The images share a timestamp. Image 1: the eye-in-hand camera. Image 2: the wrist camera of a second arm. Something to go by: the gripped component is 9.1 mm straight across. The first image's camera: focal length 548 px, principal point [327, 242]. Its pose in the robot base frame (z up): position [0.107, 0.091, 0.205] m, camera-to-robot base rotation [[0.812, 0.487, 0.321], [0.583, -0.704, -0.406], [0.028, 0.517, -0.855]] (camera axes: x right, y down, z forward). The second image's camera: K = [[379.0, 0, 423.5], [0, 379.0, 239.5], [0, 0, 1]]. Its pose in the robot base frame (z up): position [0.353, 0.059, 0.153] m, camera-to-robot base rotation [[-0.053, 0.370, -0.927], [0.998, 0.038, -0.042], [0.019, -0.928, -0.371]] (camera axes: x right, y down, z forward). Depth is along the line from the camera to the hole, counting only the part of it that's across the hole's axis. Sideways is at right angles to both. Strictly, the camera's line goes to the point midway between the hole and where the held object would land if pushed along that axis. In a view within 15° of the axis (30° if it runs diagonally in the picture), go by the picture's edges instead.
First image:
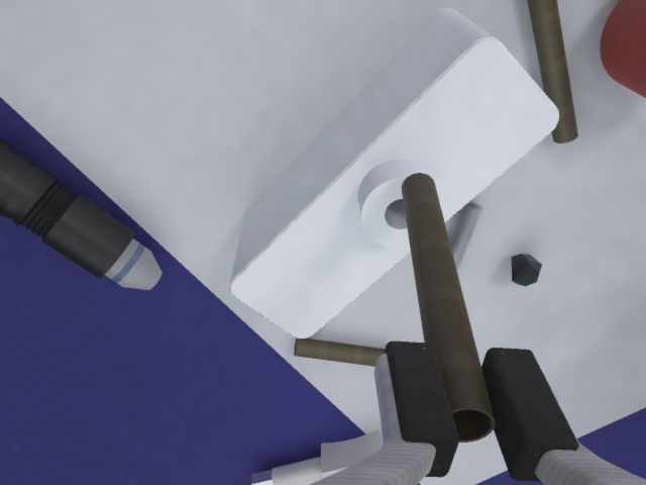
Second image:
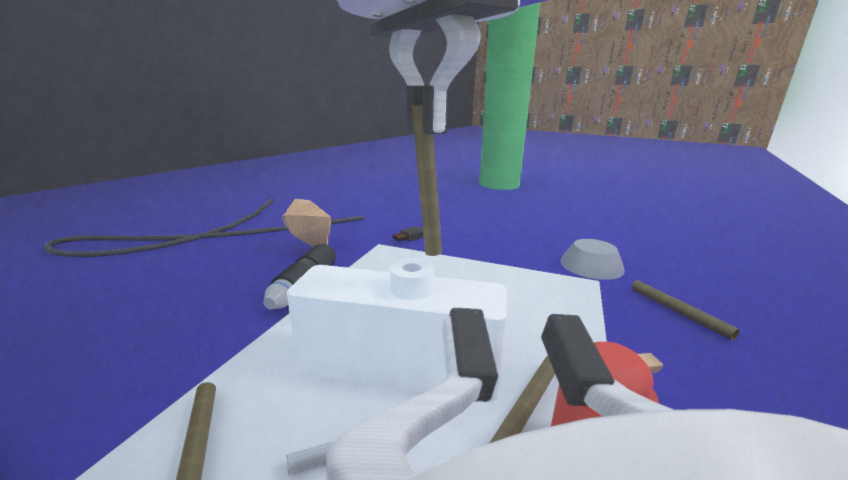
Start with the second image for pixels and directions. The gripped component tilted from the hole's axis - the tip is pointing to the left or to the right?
right

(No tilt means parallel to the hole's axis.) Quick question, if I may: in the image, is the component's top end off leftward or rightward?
It is off 6° leftward.

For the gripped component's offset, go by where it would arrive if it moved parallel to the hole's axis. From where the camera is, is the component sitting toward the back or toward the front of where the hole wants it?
back

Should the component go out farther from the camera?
No
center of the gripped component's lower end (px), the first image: [418, 187]
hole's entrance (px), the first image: [401, 214]
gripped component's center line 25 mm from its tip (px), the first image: [429, 242]
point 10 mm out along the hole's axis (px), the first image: [406, 231]
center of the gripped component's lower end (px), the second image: [433, 252]
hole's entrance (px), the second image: [411, 267]
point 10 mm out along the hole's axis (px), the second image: [412, 250]
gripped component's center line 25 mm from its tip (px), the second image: [429, 207]
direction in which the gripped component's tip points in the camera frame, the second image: [0.09, 0.93, 0.37]
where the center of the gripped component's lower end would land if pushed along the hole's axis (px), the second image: [433, 264]
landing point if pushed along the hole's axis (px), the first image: [413, 176]

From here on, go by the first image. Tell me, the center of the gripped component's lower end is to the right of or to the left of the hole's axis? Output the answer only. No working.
right

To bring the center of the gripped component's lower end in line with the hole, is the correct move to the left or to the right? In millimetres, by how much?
6.7 mm left
